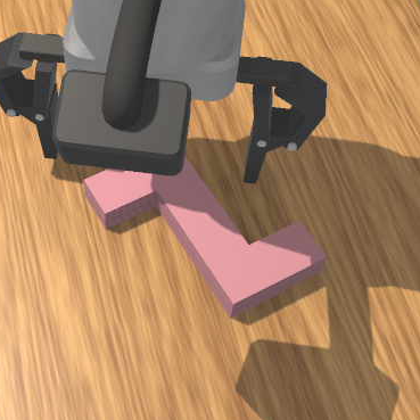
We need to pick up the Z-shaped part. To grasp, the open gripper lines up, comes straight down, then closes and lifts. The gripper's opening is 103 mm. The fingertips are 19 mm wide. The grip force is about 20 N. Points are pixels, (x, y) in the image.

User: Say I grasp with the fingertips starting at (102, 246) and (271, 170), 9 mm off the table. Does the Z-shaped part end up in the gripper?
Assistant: Yes.
